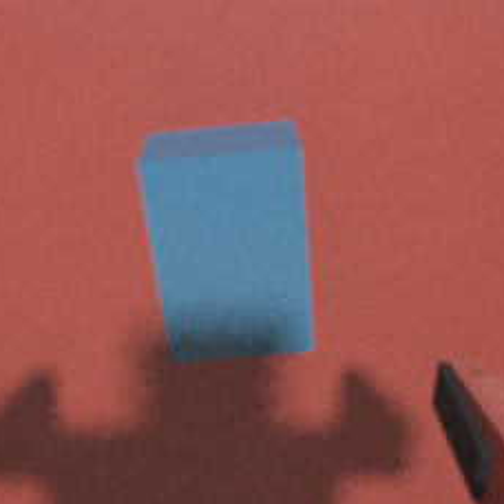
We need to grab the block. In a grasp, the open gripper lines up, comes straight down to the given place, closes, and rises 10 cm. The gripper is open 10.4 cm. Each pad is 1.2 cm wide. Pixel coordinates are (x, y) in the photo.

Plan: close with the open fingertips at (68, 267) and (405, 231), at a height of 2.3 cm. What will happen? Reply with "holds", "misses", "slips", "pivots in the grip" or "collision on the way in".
holds
